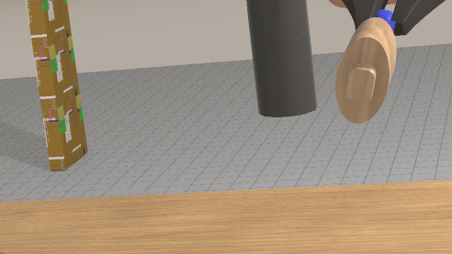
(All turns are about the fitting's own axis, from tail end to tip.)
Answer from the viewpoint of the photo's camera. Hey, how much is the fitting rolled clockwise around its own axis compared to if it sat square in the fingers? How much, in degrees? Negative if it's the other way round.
16
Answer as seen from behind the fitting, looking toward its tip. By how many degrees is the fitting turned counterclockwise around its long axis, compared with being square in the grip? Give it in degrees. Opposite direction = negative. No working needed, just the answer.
16
